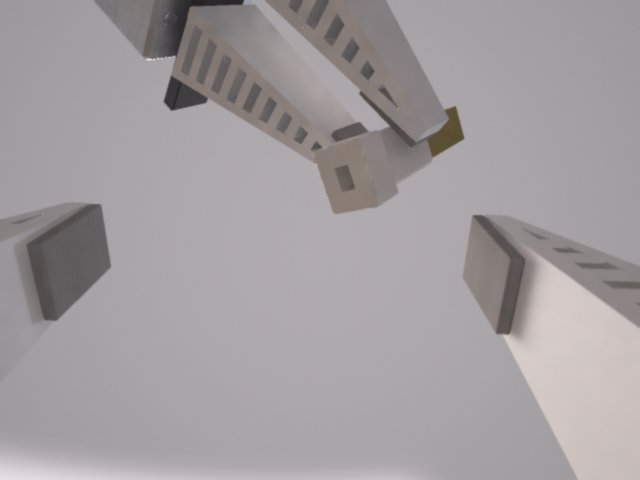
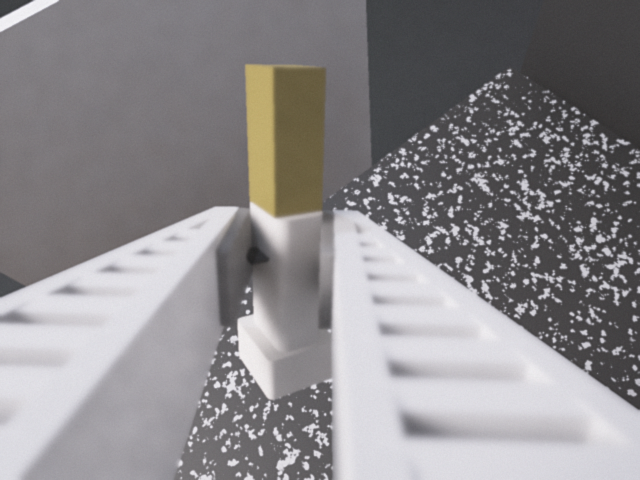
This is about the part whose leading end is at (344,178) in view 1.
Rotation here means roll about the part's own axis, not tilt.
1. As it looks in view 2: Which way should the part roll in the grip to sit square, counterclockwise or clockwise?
Clockwise
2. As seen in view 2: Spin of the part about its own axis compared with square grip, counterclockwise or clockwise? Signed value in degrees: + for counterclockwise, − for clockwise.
31
